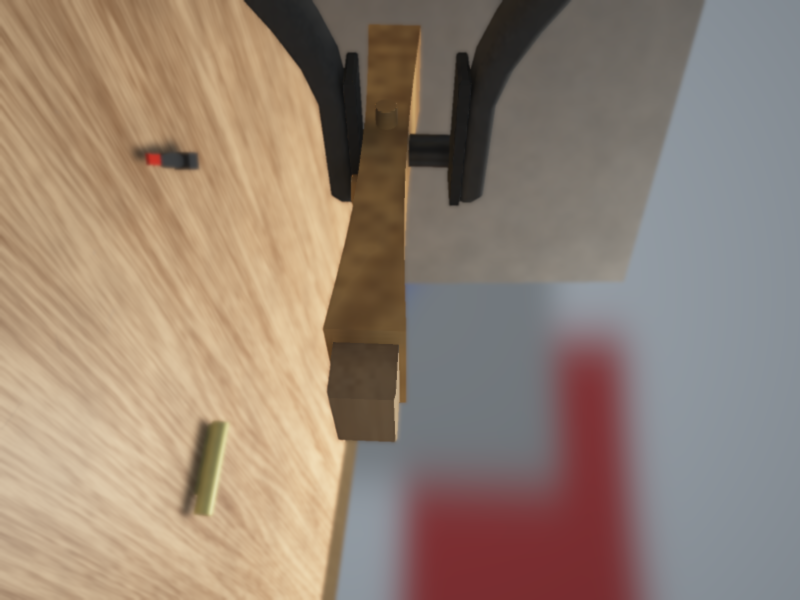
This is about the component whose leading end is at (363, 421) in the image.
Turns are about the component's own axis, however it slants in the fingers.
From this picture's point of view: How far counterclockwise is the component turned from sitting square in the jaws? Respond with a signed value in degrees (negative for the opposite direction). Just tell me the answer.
0
